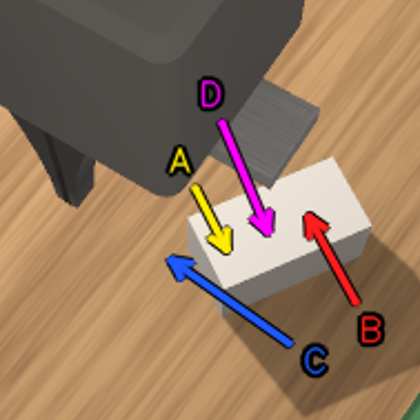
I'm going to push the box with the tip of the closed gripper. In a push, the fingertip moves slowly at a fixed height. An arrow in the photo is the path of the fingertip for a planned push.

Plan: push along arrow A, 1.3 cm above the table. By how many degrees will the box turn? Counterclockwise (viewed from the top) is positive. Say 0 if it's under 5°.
26
